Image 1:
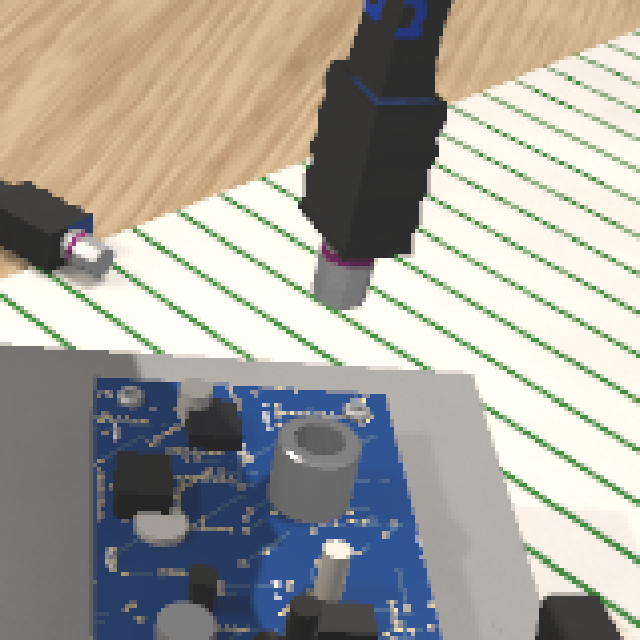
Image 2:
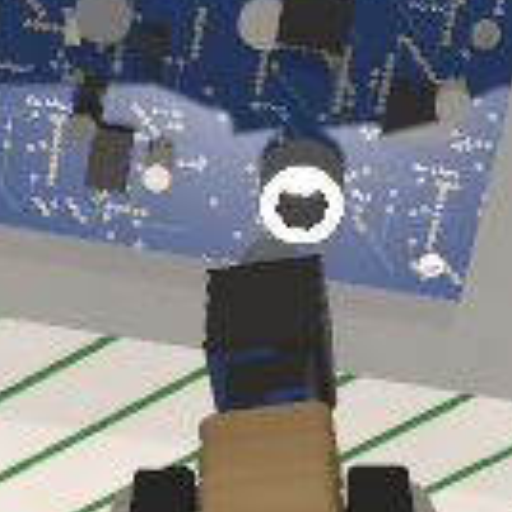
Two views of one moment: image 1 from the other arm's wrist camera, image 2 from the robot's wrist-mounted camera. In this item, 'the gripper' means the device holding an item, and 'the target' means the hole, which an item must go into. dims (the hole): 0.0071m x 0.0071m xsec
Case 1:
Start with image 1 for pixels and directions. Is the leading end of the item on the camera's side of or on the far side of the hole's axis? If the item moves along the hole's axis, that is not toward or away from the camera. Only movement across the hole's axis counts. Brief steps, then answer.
Image 1: tip at (338, 295), hole at (320, 439)
Image 2: tip at (269, 262), hole at (301, 205)
Let g be the gap along the axis, d the offset away from image 1's camera, and s the offset to the right in image 1
s ≈ -1.5 mm
In image 1 it looks 18.7 mm out along the axis: 0.8 g + 0.6 d = 18.7
In image 2 it looks -3.9 mm across the axis (right is positive): 0.92 d - 0.39 s = -3.9
Solving: g = 27.0 mm, d = -4.9 mm
So: camera's side
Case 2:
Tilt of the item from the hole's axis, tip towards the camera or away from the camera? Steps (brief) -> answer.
If it were straight, the item would be seen about 58° from end-on
It's seen about 60° from end-on
Its back end leans 60 - 58 = 2° away from the camera, so its tip points towards the camera
So: towards
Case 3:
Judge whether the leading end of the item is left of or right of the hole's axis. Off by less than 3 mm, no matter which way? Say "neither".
neither
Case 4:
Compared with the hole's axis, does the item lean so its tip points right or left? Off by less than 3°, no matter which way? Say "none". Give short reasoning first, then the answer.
Tip at (338, 295)
30 mm back along its center line: (388, 81)
If it were straight, that would be at (381, 83)
The difference has a component of 6.6 px right
At about 8.54 px/mm, that's 6.6 / 8.54 = 0.8 mm
Its back end leans asin(0.8 / 30) = 2° that way, so its tip points left
So: none
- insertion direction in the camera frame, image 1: [-0.06, 0.78, 0.62]
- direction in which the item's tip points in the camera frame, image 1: [-0.09, 0.80, 0.60]
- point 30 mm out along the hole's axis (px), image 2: (301, 296)
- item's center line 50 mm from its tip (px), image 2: (272, 483)
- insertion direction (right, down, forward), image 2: [0.01, -0.42, 0.91]
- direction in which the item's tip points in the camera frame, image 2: [-0.01, -0.46, 0.89]
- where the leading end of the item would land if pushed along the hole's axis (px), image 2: (273, 183)
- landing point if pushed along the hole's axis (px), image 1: (305, 457)
